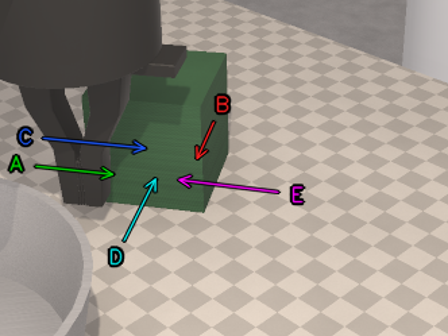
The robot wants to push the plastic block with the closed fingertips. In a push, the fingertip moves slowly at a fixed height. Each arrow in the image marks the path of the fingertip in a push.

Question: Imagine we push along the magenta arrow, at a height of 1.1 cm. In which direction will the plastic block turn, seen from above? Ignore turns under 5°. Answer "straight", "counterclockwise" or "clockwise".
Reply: clockwise
